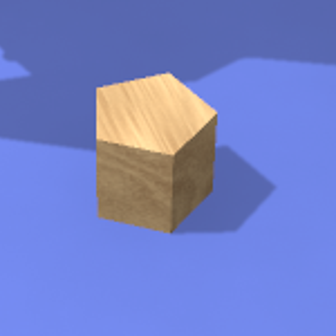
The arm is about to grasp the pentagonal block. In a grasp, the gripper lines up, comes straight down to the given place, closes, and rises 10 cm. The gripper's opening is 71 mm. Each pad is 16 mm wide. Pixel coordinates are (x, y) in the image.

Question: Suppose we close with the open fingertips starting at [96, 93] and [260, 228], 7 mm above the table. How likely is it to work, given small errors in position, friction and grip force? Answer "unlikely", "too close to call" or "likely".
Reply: likely
